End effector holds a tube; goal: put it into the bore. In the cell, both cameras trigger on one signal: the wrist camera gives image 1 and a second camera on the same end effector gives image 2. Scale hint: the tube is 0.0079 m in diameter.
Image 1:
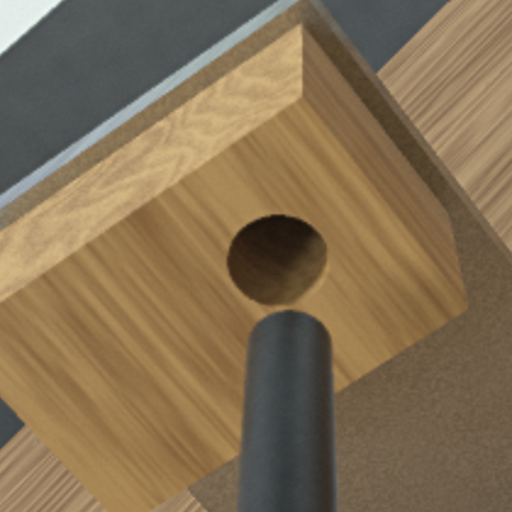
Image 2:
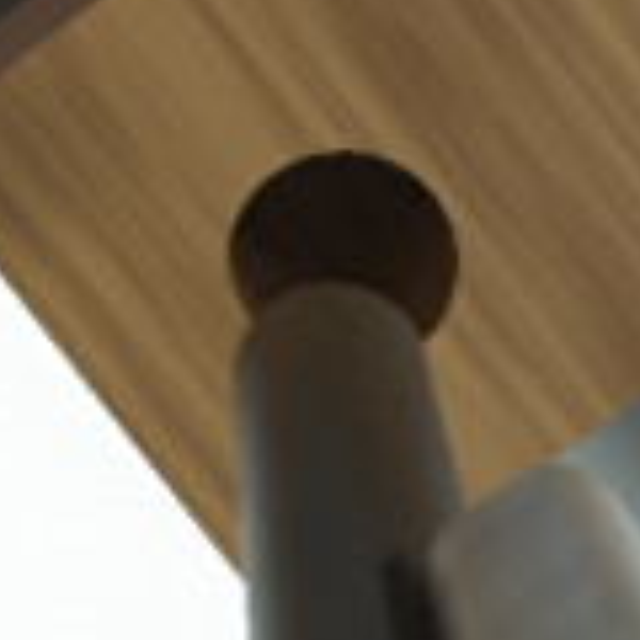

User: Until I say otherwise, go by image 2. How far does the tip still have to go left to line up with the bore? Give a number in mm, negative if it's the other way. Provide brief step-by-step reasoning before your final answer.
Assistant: Tip at (330, 378), bore at (342, 264)
Gap along the axis ≈ 18.4 mm
Pushed straight in, it lands at (315, 275)
Its miss has a component of 26.4 px left
Scale that way ≈ 22.09 px/mm
Offset = 26.4 / 22.09 = 1.2 mm
Answer: -1.2

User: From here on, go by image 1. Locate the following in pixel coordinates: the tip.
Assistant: (289, 347)

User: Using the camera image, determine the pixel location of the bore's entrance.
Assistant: (278, 261)

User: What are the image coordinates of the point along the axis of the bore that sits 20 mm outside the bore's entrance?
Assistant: (276, 361)

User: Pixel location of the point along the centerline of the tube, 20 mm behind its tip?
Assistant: (287, 475)

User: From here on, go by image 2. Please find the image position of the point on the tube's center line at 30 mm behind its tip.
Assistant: (369, 620)

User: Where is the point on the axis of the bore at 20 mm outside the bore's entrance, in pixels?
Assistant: (361, 376)

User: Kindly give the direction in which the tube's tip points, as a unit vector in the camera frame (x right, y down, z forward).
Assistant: [0.00, -0.21, 0.98]

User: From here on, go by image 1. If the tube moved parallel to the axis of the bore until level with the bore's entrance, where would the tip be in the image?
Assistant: (290, 256)

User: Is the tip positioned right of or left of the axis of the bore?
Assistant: Right

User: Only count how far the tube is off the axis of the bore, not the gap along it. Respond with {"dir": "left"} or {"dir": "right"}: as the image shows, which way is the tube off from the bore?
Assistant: {"dir": "right"}
